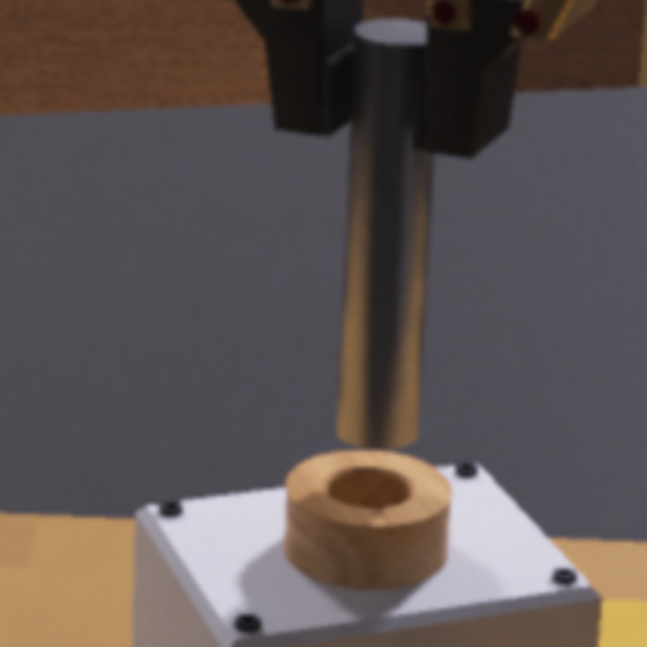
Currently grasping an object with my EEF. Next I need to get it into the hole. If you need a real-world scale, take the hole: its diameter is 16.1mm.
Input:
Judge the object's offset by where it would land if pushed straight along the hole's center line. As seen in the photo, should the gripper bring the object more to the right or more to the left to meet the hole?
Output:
It should bring it more to the left.
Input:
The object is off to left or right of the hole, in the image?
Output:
Right
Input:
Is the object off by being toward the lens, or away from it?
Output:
Away from the lens, 2.4 mm.
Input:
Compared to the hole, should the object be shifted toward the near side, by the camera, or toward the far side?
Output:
Toward the near side, 2.4 mm.
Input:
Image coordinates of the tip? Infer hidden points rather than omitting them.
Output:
[377, 431]
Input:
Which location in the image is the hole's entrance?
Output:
[369, 487]
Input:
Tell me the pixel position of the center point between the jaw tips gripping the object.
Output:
[392, 128]
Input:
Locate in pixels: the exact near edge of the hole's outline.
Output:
[368, 506]
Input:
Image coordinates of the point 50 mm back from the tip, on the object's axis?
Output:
[390, 180]
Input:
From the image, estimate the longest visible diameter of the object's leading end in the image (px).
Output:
84 px
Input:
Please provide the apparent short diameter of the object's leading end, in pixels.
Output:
36 px
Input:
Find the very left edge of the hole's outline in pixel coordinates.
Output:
[326, 484]
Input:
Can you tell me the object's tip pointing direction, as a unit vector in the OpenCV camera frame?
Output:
[-0.05, 0.96, 0.28]
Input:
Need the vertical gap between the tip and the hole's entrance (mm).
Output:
10.5 mm
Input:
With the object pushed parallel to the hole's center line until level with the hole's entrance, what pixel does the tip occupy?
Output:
[374, 481]
